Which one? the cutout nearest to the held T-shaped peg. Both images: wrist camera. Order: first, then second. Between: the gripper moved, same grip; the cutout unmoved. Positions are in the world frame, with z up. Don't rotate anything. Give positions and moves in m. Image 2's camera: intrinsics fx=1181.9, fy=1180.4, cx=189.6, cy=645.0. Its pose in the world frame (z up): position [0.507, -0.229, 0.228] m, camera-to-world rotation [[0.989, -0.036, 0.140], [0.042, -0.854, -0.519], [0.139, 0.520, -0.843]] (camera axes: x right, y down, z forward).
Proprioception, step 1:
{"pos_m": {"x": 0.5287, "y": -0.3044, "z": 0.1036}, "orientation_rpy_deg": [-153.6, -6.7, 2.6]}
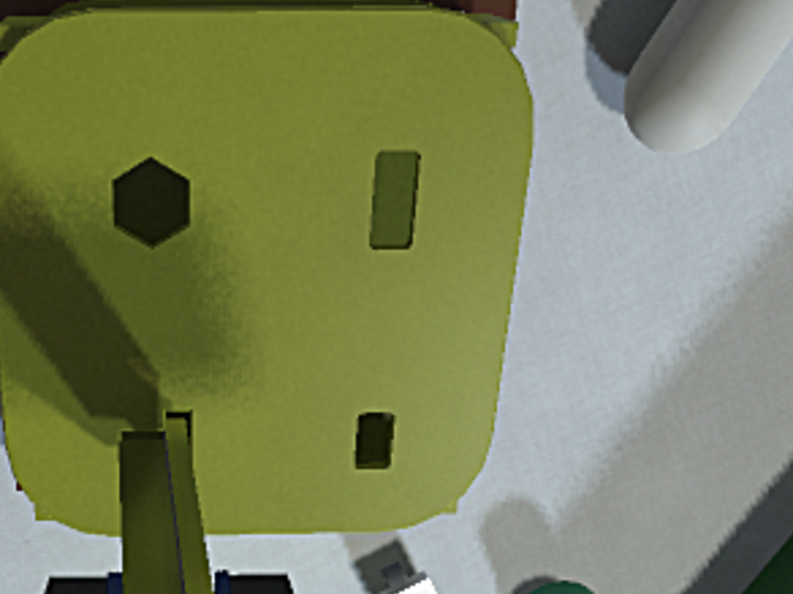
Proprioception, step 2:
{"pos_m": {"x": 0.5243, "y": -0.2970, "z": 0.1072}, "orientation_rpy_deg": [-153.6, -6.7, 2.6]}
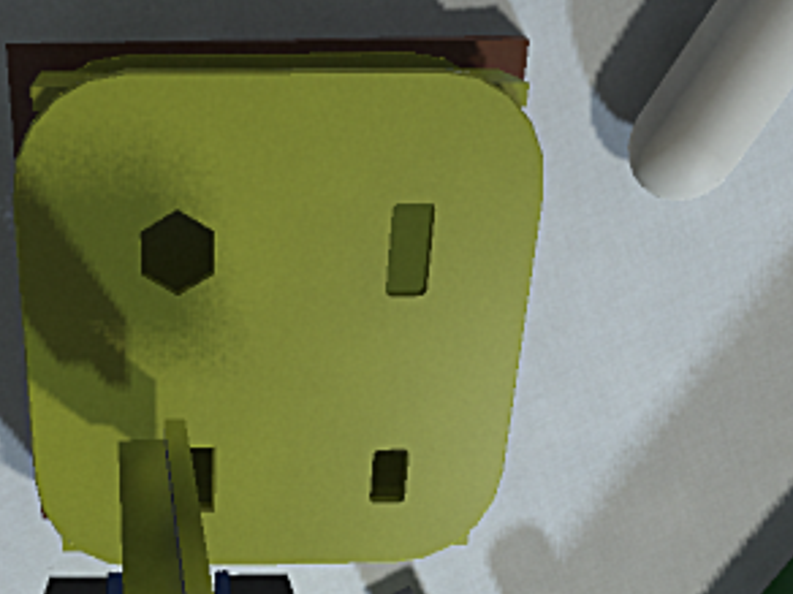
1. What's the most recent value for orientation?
[-153.6, -6.7, 2.6]

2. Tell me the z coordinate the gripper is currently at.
0.1072 m

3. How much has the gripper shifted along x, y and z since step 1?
{"x": -0.0044, "y": 0.0074, "z": 0.0036}

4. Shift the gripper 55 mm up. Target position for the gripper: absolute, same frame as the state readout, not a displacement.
{"x": 0.5243, "y": -0.2970, "z": 0.1622}
